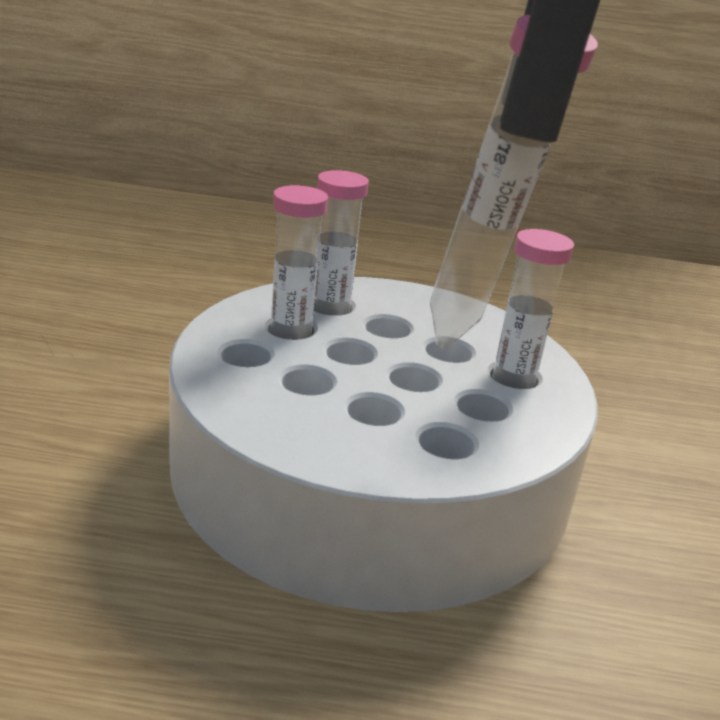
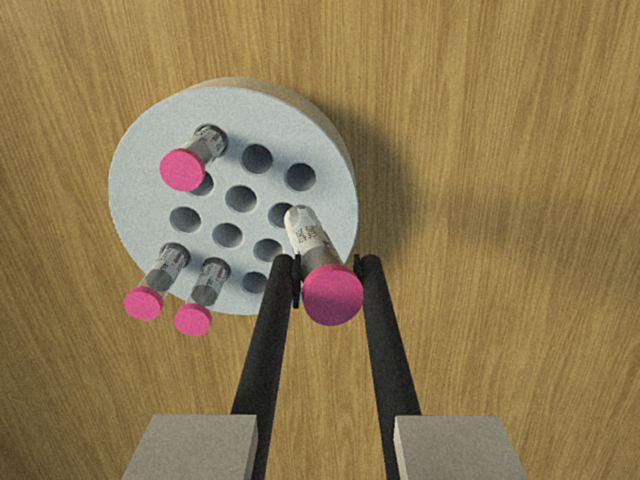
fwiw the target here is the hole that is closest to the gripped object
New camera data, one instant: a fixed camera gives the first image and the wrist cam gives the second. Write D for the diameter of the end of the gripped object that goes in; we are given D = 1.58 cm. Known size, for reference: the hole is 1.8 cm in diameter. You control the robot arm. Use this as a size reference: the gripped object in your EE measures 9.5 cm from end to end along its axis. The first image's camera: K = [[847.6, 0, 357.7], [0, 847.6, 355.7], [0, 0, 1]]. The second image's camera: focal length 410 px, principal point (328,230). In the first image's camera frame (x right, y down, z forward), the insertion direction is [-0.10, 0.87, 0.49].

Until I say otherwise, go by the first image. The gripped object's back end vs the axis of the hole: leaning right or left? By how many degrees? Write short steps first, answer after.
Leading end at (442,344)
50 mm back along its center line: (494,202)
If it were straight, that would be at (471,182)
The difference has a component of 26.9 px right
At about 3.8 px/mm, that's 26.9 / 3.8 = 7.1 mm
Its back end leans asin(7.1 / 50) = 8° that way, so its leading end points left
=> right, 8°

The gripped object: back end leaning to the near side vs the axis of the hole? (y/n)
yes

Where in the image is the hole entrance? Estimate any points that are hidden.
(447,440)

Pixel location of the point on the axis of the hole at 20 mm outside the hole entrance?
(457,386)

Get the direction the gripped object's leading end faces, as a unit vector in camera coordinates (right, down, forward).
[-0.21, 0.73, 0.65]

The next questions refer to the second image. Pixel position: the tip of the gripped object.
(297,212)

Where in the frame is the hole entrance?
(300,178)

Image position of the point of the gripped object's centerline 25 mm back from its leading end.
(303,227)

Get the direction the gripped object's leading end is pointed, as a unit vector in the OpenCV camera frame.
[-0.19, -0.32, 0.93]

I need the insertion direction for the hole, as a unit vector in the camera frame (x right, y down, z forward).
[0.00, -0.45, 0.89]

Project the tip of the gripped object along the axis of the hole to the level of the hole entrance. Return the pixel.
(300,188)

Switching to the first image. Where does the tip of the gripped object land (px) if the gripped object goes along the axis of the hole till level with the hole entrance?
(426,436)
